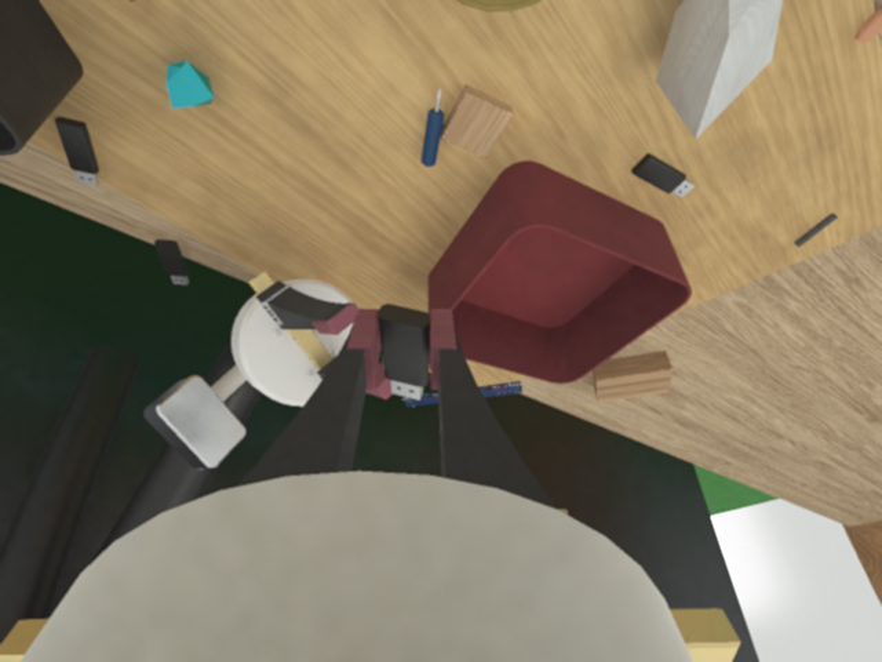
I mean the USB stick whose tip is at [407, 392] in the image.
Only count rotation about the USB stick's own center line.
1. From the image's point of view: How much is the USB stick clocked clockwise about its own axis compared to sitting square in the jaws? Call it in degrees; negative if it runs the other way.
+16
